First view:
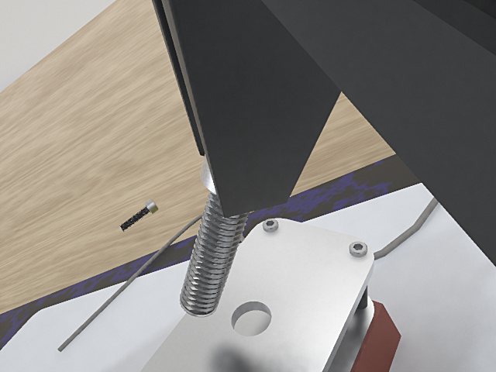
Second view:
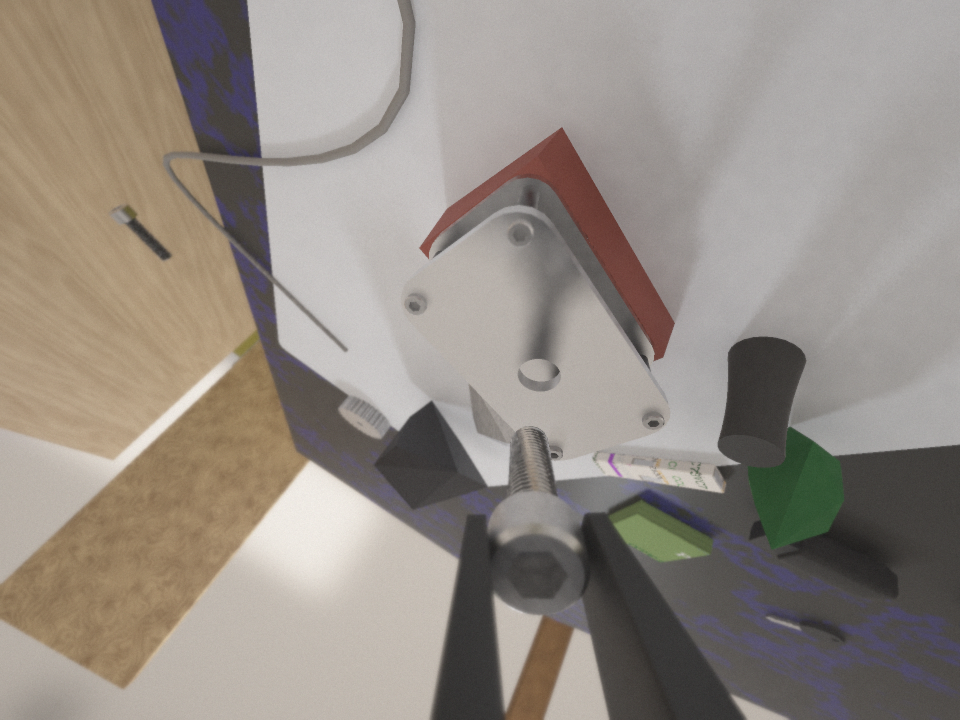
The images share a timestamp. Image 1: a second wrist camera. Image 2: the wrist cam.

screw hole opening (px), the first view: [251, 318]
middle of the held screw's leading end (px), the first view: [198, 302]
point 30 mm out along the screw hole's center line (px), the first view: [228, 239]
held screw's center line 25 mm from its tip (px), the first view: [222, 225]
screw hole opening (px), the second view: [539, 375]
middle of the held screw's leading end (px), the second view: [529, 443]
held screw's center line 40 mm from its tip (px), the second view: [535, 547]
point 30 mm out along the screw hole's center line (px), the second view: [530, 470]
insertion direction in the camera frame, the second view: [0.17, -0.62, 0.77]
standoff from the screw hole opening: 13 mm
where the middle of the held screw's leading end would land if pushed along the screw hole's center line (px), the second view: [533, 406]
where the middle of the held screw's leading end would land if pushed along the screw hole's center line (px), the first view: [210, 333]

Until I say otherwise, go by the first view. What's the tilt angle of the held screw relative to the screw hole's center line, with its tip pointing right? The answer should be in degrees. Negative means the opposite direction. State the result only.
-27

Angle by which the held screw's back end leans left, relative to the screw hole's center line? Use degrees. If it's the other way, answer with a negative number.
-27
